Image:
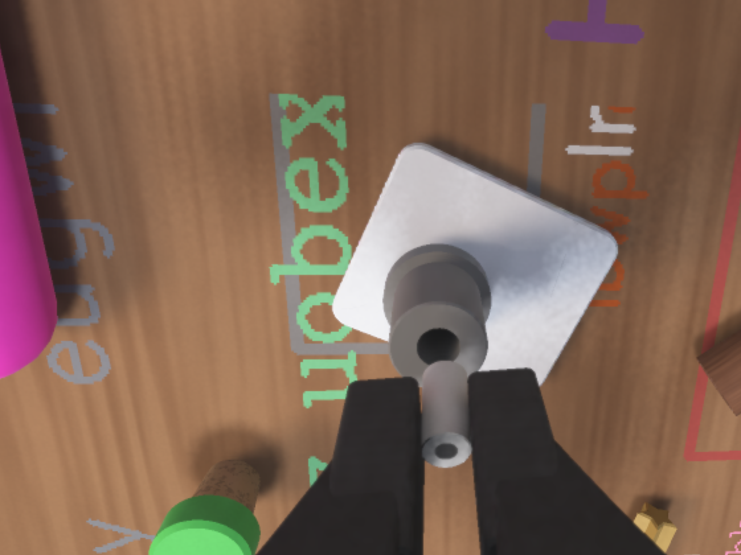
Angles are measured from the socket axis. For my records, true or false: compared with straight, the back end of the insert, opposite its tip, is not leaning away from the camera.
False
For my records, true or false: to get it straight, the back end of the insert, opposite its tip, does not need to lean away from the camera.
True
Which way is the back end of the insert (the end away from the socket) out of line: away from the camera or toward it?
Away from the camera
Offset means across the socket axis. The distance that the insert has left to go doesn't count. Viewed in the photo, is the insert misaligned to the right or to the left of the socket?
Right
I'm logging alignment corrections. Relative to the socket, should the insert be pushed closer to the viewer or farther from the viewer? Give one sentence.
It should be pushed closer to the viewer.
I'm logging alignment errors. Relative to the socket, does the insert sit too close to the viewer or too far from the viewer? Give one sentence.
It sits too far from the viewer.
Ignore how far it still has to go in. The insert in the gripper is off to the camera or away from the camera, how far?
Away from the camera, 0.8 mm.
